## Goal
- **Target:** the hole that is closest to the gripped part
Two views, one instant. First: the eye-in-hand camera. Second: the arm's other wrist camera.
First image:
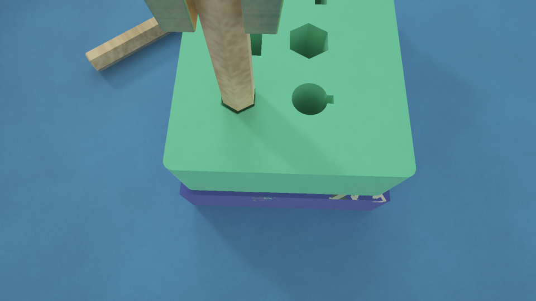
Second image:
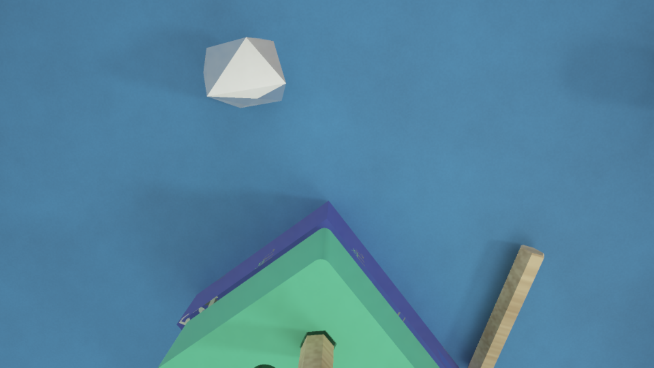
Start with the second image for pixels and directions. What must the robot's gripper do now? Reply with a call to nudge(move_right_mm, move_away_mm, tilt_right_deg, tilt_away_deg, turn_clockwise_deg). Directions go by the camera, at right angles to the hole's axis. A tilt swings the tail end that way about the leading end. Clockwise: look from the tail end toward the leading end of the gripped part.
nudge(0.2, -0.2, 0, 0, 0)
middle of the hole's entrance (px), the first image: (238, 96)
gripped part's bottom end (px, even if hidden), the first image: (239, 96)
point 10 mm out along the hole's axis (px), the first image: (234, 78)
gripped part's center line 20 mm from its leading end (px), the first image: (231, 55)
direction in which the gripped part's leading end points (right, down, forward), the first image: [0.00, 0.34, 0.94]
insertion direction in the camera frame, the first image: [0.00, 0.34, 0.94]
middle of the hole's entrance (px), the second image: (318, 345)
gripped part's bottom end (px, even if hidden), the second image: (317, 346)
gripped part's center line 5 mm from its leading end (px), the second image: (316, 356)
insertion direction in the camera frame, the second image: [0.03, -0.25, 0.97]
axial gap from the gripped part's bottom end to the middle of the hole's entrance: 0.2 mm
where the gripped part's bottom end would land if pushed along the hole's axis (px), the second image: (317, 345)
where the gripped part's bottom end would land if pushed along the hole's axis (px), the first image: (239, 96)
